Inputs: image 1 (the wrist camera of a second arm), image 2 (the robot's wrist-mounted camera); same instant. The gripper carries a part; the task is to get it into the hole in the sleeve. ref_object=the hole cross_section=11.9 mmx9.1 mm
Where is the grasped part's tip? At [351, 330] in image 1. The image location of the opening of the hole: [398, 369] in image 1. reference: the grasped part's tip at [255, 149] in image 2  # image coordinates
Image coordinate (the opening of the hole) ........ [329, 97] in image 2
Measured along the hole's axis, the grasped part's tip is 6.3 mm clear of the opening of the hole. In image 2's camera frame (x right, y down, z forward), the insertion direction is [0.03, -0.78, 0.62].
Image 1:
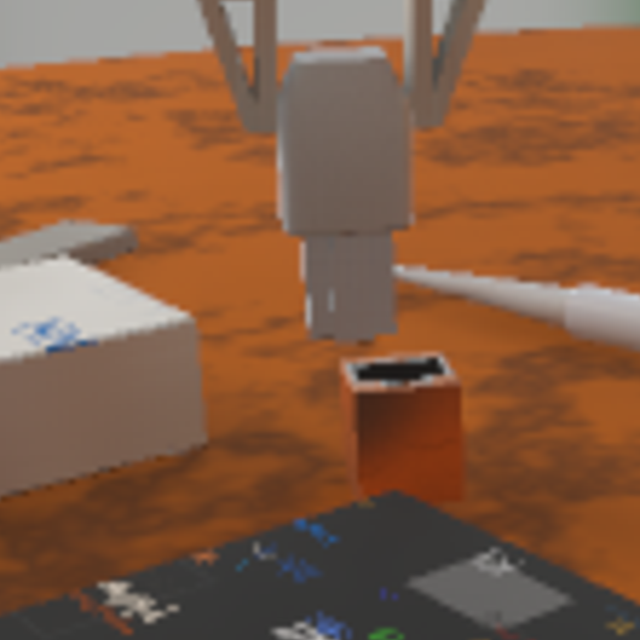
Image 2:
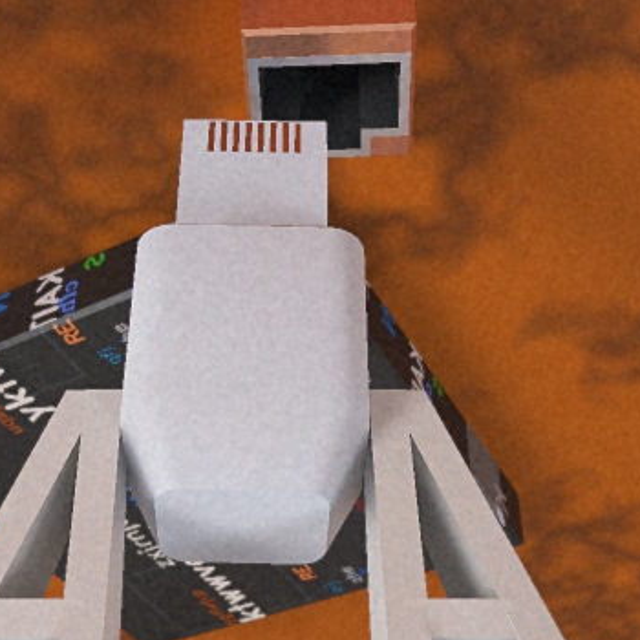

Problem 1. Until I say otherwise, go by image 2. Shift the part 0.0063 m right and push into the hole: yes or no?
No. Tilt the part's tail end 2° towards the camera, pivoting on its leading end. Roll it 4° counterclockwise, as seen from its tail end. Then make that move, and guide it straight in.
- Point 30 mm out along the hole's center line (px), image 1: [390, 152]
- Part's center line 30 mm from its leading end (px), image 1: [341, 110]
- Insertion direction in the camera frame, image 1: [0.01, 0.94, 0.35]
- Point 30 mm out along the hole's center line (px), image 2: [334, 358]
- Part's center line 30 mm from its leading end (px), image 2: [245, 440]
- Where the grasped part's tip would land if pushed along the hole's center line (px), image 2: [256, 102]
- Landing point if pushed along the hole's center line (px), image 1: [353, 374]
